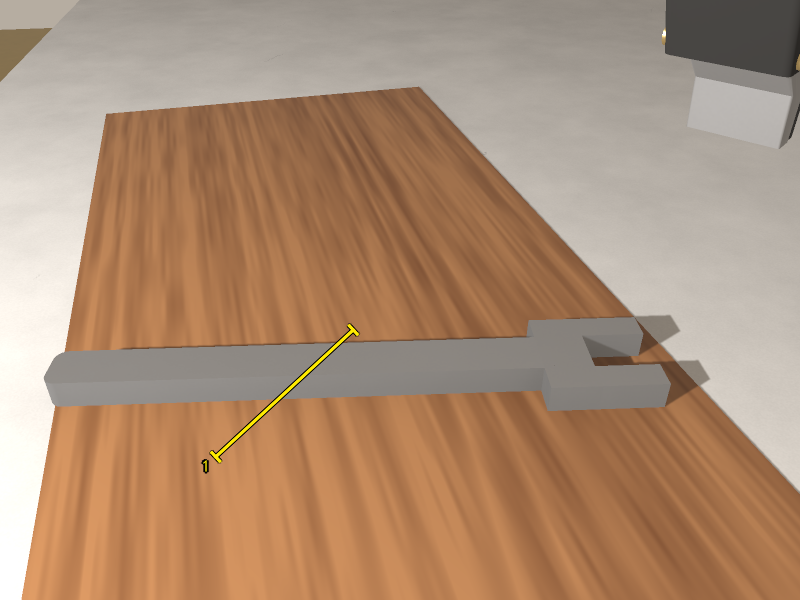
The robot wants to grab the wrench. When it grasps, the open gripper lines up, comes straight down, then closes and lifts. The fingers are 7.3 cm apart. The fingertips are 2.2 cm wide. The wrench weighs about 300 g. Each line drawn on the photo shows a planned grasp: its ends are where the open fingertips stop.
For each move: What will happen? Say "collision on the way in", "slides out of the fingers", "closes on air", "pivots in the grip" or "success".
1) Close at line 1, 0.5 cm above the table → success
